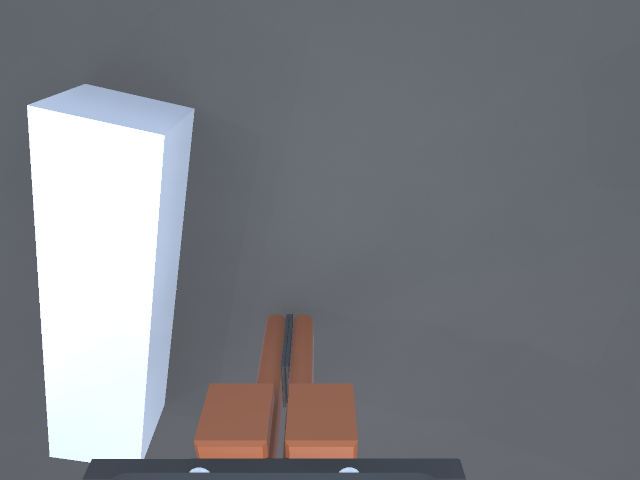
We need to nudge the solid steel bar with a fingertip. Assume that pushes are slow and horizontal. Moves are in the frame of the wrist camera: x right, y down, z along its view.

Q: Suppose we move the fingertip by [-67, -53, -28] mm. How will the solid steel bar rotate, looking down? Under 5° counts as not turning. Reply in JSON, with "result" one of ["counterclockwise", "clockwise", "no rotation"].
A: {"result": "counterclockwise"}

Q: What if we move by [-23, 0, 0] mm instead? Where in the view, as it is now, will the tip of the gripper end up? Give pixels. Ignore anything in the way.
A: [226, 332]

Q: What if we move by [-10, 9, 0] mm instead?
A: [261, 358]
